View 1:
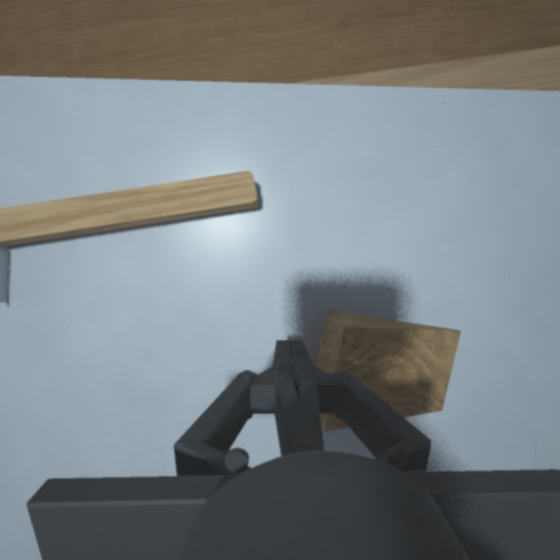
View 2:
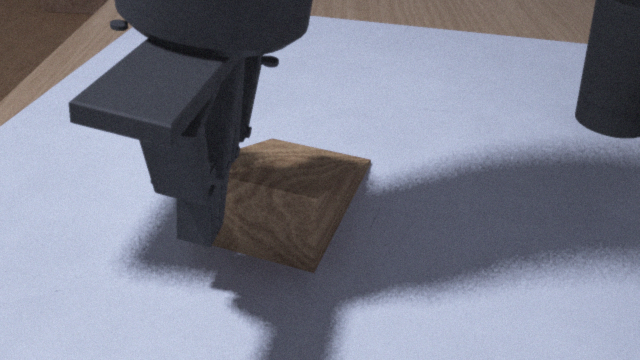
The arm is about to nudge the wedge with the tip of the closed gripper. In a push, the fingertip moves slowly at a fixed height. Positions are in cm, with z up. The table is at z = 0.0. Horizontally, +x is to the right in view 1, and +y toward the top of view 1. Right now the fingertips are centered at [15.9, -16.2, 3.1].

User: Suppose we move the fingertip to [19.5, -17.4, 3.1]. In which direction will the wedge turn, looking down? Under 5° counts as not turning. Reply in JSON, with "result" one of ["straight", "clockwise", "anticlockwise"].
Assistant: {"result": "straight"}

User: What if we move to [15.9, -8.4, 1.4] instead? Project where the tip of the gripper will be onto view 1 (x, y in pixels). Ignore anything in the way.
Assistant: [287, 217]

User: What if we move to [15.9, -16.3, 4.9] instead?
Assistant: [291, 367]

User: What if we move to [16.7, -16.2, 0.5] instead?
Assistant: [298, 335]

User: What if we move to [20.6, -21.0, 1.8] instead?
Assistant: [360, 415]

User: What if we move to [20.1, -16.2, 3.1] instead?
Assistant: [363, 350]

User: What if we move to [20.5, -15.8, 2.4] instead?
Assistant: [365, 339]

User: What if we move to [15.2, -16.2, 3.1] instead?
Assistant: [277, 351]

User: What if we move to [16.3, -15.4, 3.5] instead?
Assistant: [297, 340]
